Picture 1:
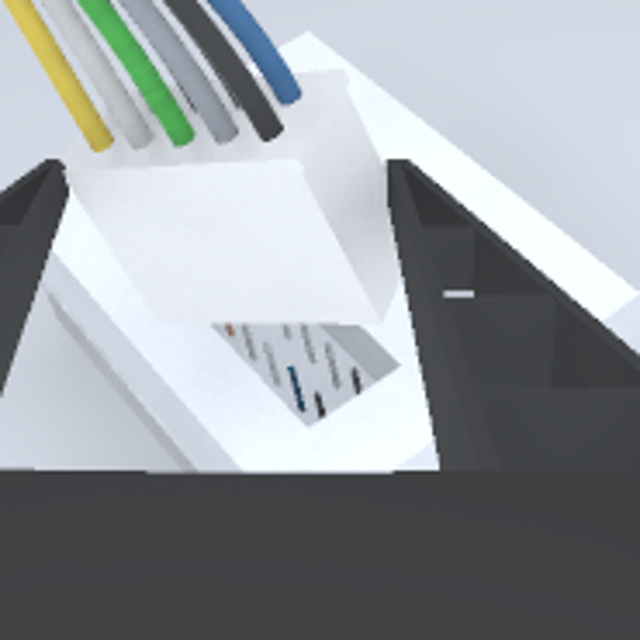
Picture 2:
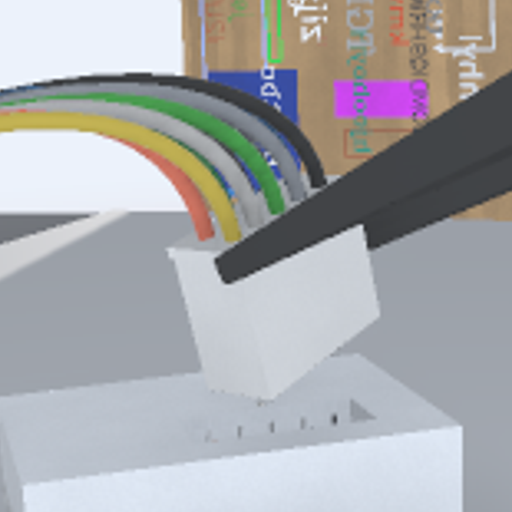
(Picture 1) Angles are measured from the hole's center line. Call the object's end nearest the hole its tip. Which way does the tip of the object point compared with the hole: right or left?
Right
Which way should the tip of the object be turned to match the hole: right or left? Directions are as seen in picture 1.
Left
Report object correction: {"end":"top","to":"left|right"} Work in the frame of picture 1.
{"end":"top","to":"right"}
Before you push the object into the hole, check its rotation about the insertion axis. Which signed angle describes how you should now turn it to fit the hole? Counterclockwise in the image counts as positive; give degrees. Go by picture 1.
-34°
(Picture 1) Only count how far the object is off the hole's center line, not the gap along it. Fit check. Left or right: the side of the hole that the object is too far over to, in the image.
Right
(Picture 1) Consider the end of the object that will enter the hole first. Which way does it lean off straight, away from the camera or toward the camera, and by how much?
Toward the camera, 8°
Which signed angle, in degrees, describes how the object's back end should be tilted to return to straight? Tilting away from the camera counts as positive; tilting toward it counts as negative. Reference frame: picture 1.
-8°
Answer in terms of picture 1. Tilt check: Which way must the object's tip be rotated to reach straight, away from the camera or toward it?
The tip must be rotated 8° away from the camera.
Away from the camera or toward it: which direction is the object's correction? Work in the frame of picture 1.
Away from the camera.
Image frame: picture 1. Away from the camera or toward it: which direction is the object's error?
Toward the camera.
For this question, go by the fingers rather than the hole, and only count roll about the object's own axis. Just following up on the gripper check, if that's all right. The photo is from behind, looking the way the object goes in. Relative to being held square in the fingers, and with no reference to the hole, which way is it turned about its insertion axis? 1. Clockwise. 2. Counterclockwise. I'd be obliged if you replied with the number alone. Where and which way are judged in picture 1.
1
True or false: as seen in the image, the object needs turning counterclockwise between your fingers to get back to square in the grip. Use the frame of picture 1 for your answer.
True
